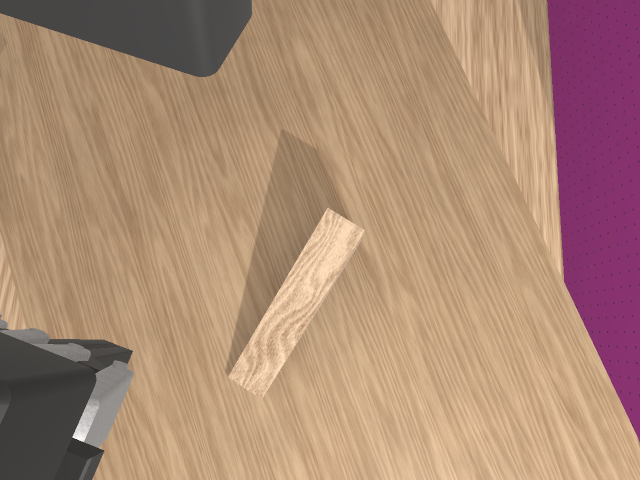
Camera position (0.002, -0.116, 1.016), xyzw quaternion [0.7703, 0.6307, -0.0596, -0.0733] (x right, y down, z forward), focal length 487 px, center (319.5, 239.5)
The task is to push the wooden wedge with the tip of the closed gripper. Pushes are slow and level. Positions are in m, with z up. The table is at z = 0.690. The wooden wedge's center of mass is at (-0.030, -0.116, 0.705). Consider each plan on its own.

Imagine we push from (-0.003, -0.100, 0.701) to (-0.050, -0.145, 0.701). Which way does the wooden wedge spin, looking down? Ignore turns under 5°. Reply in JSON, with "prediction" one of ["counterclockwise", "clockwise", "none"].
{"prediction": "clockwise"}

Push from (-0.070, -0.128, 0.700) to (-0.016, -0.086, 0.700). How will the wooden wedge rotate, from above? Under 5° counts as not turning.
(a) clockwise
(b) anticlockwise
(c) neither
a

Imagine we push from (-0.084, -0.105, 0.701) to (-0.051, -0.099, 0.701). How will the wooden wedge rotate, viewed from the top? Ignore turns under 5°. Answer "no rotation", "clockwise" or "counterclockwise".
clockwise

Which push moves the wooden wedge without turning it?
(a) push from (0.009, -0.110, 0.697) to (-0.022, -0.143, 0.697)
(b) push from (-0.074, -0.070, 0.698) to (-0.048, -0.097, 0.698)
(b)

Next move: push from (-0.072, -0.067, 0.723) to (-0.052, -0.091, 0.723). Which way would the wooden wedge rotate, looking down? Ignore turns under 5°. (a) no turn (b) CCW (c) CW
a

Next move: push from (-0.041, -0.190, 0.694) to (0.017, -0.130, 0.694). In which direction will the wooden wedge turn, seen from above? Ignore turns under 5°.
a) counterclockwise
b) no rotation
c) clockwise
a

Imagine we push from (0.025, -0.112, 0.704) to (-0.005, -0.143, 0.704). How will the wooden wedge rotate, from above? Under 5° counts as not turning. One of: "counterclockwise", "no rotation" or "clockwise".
clockwise
